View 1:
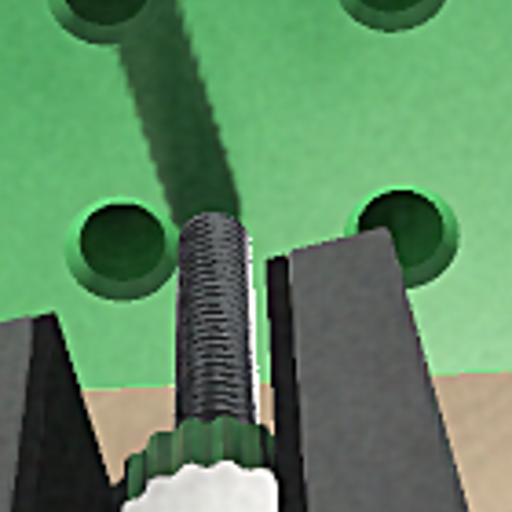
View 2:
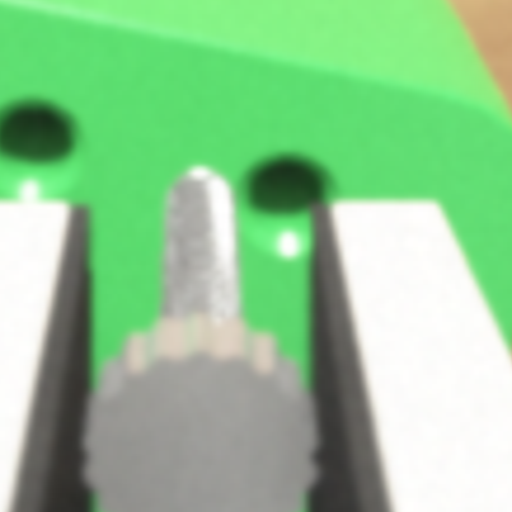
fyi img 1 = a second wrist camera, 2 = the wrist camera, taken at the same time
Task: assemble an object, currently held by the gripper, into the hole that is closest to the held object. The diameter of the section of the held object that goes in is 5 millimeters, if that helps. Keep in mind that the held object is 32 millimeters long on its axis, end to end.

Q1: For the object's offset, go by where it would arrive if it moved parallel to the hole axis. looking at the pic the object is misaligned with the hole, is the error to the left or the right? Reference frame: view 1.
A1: to the right
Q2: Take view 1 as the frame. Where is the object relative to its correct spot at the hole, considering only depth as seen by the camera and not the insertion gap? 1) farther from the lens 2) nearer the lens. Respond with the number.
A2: 2
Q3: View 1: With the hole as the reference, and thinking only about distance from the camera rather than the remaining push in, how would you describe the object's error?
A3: Closer to the camera than the target
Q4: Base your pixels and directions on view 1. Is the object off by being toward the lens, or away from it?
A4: Toward the lens, 1.2 mm.
